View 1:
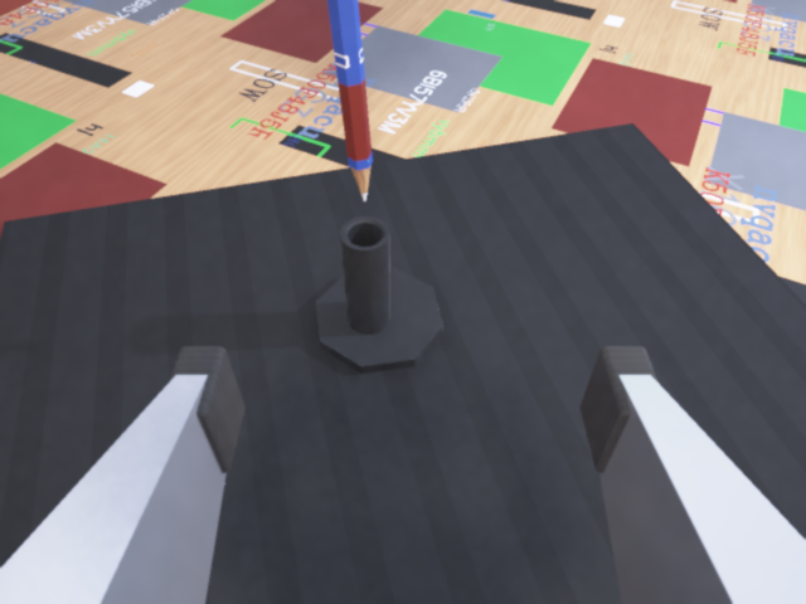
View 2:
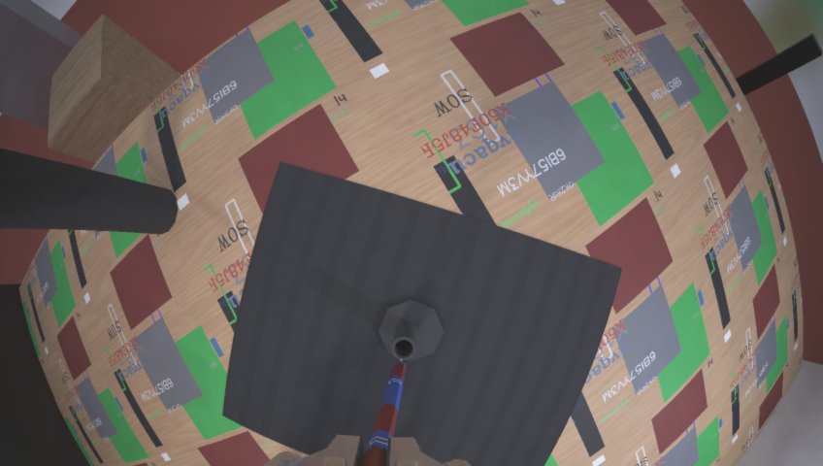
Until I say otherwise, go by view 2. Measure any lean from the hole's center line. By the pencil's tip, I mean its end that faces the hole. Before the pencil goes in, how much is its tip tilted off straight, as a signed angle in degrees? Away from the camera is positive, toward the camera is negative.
+3°
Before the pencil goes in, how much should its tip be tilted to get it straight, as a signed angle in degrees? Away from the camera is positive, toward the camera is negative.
-3°
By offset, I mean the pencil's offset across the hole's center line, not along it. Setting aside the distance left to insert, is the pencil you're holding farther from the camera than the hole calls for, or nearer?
Farther
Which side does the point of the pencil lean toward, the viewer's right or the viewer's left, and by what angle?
The viewer's right, 2°
